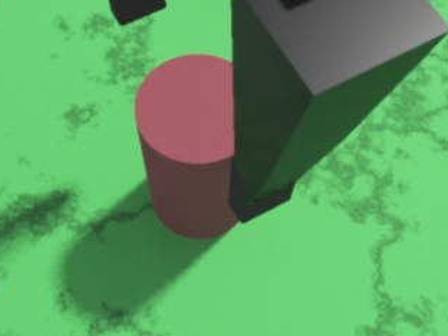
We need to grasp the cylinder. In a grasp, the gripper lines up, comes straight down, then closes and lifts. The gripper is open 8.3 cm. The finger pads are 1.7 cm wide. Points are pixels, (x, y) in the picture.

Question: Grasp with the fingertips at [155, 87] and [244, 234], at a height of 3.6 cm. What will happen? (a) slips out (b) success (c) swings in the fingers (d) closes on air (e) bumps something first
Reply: b
